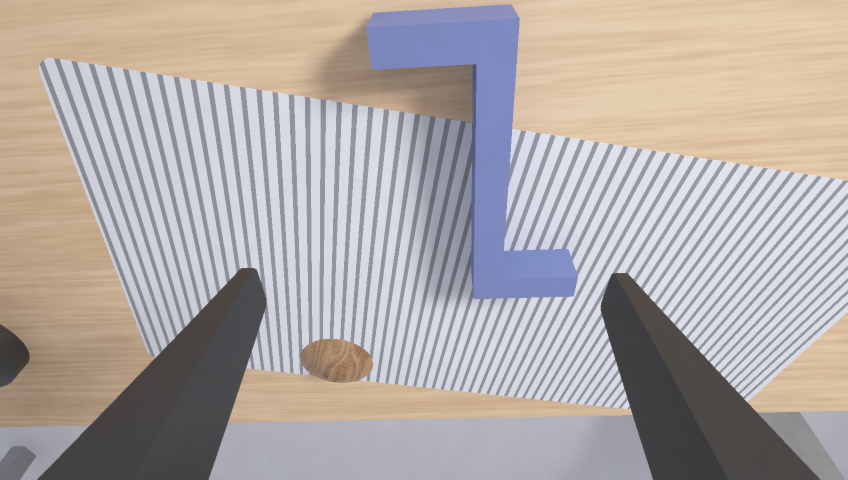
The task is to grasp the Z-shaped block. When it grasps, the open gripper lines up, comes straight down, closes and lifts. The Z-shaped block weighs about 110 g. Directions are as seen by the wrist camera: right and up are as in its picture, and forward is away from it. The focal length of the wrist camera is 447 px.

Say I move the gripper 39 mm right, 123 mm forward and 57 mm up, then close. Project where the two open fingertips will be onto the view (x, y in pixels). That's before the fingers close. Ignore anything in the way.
(416, 156) and (585, 157)

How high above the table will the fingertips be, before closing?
15 mm

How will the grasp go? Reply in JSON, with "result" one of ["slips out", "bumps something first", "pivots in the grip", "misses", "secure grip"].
{"result": "secure grip"}
